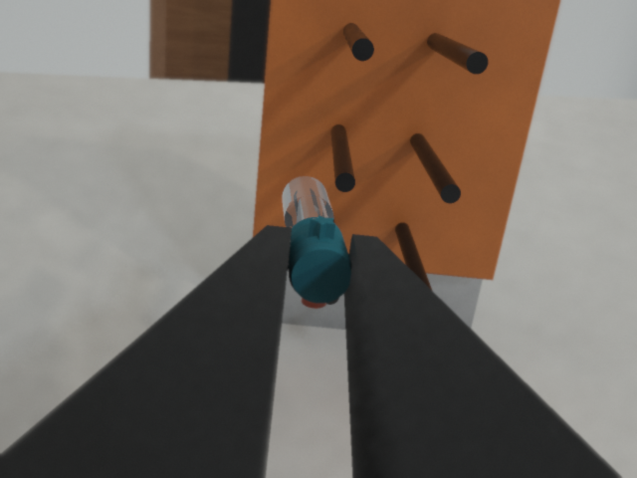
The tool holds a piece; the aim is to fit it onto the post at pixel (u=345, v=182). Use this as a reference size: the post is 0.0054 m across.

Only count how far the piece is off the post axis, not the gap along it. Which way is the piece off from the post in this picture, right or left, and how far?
Left, 11 mm

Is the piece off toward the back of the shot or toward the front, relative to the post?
Toward the back

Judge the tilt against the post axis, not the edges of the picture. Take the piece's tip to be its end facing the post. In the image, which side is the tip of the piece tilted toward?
Left
